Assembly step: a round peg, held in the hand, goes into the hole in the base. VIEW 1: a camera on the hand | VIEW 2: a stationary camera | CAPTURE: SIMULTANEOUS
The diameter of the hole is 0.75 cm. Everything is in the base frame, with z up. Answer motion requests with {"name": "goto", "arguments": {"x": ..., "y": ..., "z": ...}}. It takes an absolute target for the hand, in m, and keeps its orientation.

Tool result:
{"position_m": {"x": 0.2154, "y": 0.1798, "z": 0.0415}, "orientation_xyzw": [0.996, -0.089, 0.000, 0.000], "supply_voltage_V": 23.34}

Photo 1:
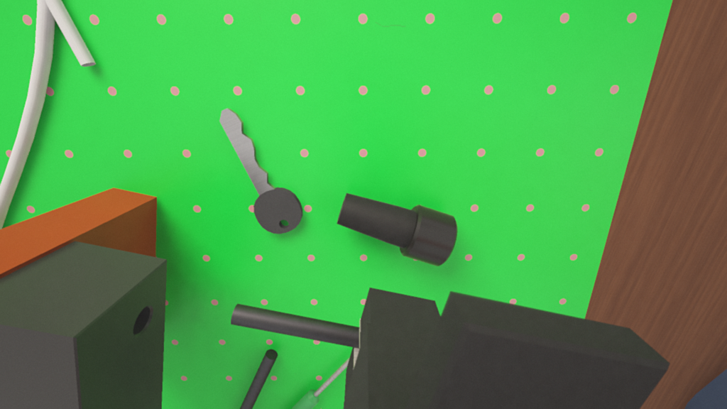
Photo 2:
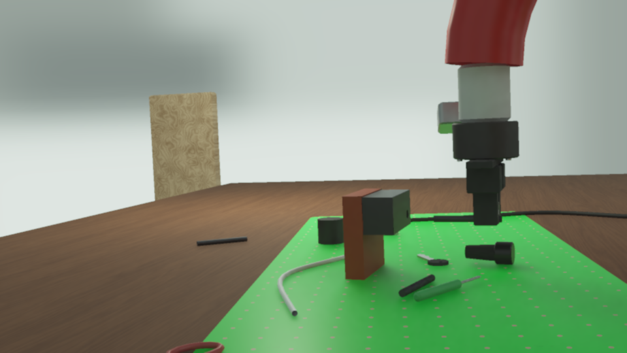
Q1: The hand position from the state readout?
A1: {"x": 0.2154, "y": 0.1798, "z": 0.0415}
